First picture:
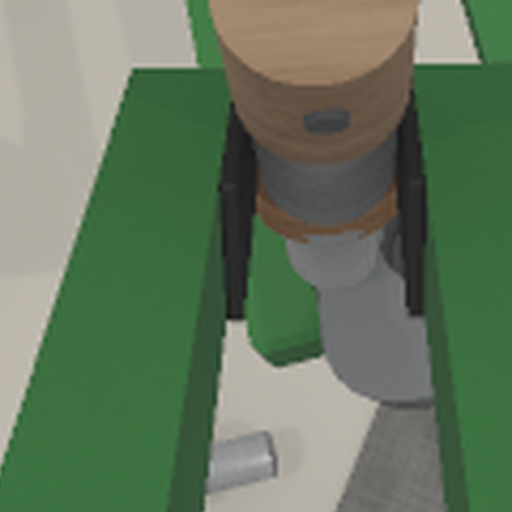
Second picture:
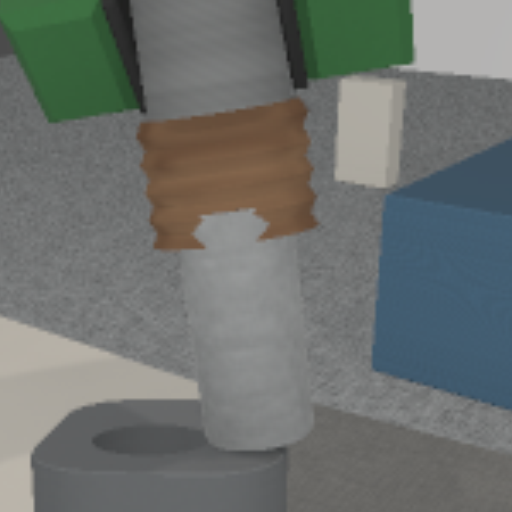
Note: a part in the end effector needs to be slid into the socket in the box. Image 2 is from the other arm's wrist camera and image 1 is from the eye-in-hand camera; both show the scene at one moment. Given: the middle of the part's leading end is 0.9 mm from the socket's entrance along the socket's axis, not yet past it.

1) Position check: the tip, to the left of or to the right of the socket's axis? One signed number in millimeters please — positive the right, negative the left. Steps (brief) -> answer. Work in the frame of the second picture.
Tip at [259, 432], socket at [151, 439]
Gap along the axis ≈ 0.9 mm
Pushed straight in, it lands at [259, 440]
Its miss has a component of 108.8 px to the right
Scale that way ≈ 9.46 px/mm
Offset = 108.8 / 9.46 = 11.5 mm
So: 11.5

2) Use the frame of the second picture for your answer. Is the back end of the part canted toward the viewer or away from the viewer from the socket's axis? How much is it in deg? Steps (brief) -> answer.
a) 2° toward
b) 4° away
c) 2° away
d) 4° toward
If it were straight, the part would be seen about 75° from end-on
It's seen about 71° from end-on
Its back end leans 75 - 71 = 4° toward the viewer, so its tip points away from the viewer
So: d

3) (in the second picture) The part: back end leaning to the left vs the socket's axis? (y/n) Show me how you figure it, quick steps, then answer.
Tip at [259, 432]
30 mm back along its center line: [222, 133]
If it were straight, that would be at [262, 129]
The difference has a component of 41.3 px to the left
At about 10.54 px/mm, that's 41.3 / 10.54 = 3.9 mm
Its back end leans asin(3.9 / 30) = 7° that way, so its tip points to the right
So: Yes
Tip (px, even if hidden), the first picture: [333, 243]
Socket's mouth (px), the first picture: [428, 232]
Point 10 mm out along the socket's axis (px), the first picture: [422, 217]
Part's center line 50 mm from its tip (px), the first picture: [322, 92]
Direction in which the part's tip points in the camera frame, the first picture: [0.01, 0.43, 0.90]
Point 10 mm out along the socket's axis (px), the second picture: [148, 345]
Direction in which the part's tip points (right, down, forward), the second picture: [0.15, 0.92, 0.36]
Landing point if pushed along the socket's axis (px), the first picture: [334, 244]

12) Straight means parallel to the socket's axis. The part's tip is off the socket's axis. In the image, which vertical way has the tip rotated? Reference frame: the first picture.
Down

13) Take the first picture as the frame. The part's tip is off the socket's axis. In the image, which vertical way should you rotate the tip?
Up
